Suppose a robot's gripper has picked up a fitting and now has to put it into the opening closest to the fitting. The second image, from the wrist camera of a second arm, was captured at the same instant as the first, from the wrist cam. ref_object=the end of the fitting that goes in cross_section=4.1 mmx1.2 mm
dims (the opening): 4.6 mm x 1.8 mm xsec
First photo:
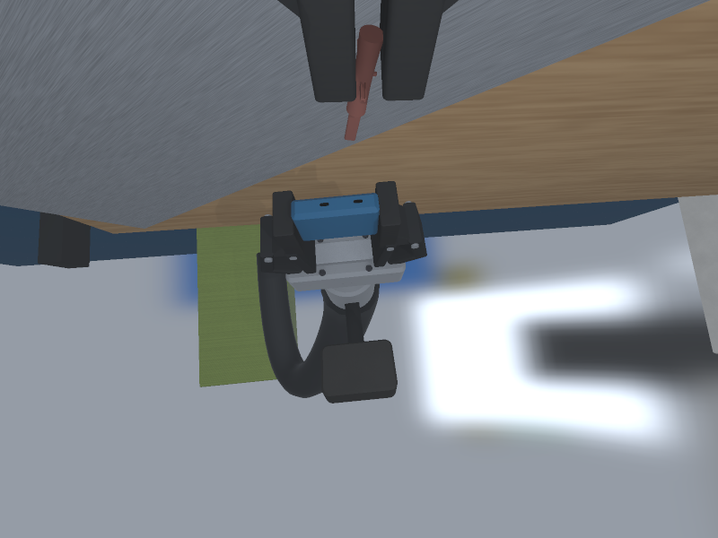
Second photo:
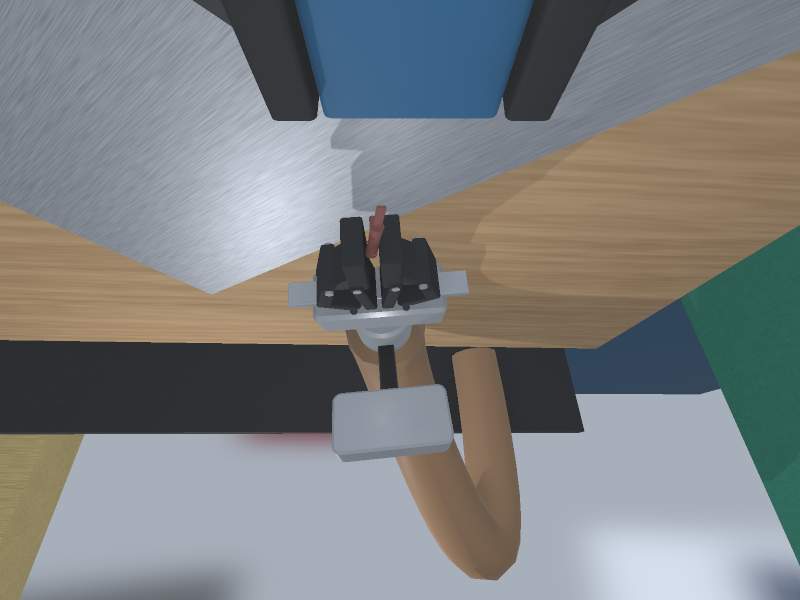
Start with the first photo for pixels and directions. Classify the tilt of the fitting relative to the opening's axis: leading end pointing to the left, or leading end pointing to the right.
Left

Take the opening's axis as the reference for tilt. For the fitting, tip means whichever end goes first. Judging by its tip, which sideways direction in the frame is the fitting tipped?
Left

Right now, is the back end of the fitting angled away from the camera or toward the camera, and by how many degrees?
Toward the camera, 3 degrees

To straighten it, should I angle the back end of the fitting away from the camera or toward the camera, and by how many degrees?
Away from the camera, 3 degrees

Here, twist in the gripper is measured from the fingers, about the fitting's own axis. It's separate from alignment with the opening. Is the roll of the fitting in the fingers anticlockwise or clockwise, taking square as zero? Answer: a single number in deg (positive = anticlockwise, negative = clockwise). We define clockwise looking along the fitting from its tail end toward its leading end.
0

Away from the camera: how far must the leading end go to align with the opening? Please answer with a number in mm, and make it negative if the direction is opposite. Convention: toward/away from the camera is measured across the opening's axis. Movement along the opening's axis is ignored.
+0.8

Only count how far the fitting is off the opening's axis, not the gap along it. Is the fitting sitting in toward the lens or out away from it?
in
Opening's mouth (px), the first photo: (358, 201)
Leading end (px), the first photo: (349, 138)
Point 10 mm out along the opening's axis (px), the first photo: (357, 190)
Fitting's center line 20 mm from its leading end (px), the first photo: (359, 94)
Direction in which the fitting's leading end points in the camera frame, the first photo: [-0.17, 0.26, 0.95]
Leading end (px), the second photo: (381, 206)
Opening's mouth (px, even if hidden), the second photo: (365, 107)
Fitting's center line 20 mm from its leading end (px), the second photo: (375, 233)
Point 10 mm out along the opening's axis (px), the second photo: (368, 135)
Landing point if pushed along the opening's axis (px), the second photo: (372, 109)
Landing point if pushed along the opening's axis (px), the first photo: (354, 203)
